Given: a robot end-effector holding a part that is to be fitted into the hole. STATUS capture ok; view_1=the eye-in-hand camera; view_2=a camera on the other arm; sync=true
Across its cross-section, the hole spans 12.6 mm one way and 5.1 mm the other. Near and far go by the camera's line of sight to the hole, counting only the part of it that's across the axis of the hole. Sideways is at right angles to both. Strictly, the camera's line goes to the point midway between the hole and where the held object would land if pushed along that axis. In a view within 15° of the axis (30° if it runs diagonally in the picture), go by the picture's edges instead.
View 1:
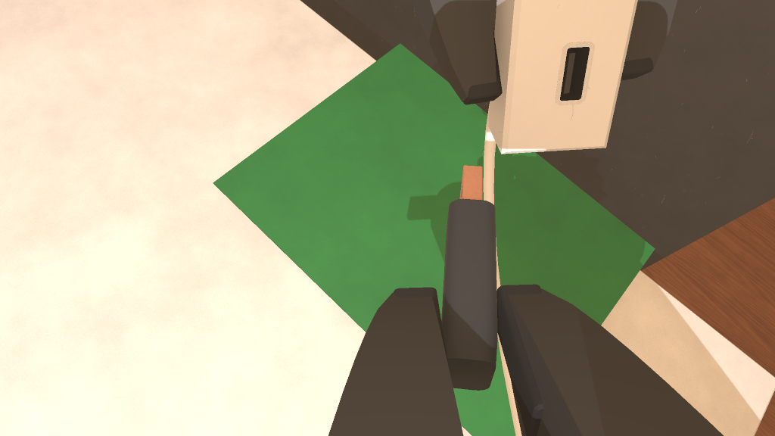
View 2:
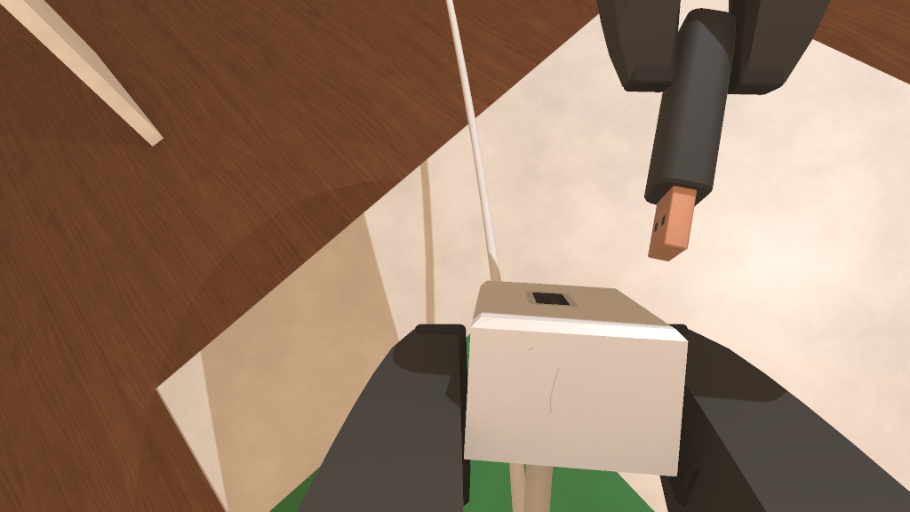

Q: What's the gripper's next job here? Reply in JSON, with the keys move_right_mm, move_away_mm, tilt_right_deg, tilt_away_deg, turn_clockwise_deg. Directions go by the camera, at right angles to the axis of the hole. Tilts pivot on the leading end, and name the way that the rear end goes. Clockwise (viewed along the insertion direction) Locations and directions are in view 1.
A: {"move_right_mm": 33.0, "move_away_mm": -7.3, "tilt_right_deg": 16, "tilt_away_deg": -9, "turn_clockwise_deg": -2}

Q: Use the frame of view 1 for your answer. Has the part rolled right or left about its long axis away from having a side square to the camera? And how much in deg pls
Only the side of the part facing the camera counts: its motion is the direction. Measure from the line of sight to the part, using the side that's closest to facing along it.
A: Right, 4°

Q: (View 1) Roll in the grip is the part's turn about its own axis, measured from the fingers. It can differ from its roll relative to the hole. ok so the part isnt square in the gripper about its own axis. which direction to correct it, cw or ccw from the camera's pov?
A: cw

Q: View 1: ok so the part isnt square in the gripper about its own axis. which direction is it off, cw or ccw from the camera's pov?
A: ccw

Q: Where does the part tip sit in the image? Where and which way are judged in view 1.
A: (470,182)

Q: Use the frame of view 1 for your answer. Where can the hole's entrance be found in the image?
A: (574,74)

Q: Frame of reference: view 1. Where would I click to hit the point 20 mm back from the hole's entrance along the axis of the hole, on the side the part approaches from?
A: (607,107)

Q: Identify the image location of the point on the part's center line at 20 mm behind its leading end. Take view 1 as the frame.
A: (469,247)

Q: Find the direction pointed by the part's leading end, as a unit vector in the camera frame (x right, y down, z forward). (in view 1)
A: [0.12, -0.77, 0.62]

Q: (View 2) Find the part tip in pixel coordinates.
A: (666,253)

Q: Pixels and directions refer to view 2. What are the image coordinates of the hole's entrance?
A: (549,298)

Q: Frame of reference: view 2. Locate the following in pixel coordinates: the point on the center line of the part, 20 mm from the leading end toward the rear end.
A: (682,159)

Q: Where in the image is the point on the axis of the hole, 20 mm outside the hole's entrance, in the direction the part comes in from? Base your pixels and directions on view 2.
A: (557,174)

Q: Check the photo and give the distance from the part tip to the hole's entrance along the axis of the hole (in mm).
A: 7 mm

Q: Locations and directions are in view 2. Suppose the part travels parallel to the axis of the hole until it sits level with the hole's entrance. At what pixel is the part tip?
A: (663,288)

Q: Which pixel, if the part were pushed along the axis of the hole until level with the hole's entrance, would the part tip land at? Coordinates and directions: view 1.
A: (466,168)

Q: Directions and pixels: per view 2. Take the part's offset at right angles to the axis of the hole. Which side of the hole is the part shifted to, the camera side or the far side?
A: The far side, 28 mm.

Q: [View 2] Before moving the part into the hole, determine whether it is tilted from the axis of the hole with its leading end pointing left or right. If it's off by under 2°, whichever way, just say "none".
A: Left
